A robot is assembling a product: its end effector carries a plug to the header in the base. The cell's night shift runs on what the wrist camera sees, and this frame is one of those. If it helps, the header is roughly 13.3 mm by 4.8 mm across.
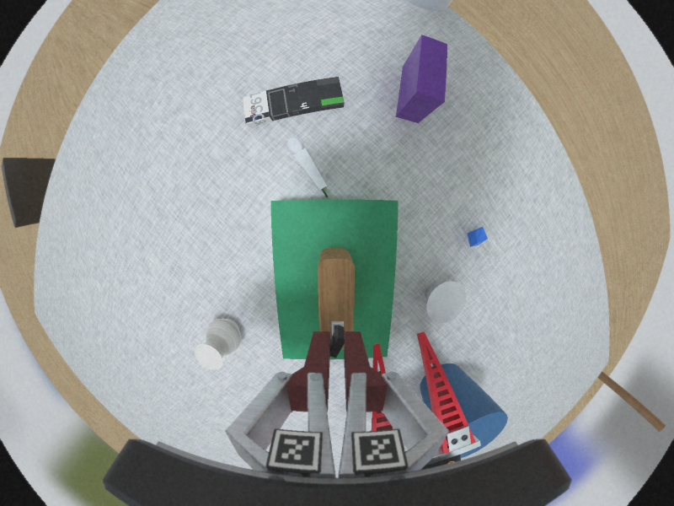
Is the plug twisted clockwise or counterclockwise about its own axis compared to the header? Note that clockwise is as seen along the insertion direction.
Clockwise
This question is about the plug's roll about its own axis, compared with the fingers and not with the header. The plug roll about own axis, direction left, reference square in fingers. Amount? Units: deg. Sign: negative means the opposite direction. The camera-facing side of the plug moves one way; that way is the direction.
-23
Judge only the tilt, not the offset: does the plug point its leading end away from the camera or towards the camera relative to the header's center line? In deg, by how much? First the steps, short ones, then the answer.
If it were straight, the plug would be seen about 32° from end-on
It's seen about 33° from end-on
Its back end leans 33 - 32 = 1° away from the camera, so its leading end points towards the camera
Final answer: 1° towards
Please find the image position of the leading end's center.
[337, 333]
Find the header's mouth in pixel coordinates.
[337, 333]
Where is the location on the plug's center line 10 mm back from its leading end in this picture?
[337, 341]
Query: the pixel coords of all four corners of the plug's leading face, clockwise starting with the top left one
[337, 324], [344, 326], [336, 341], [330, 339]
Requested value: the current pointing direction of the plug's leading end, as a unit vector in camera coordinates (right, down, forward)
[0.00, -0.25, 0.97]
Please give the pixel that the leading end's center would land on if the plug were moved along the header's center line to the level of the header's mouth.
[336, 330]
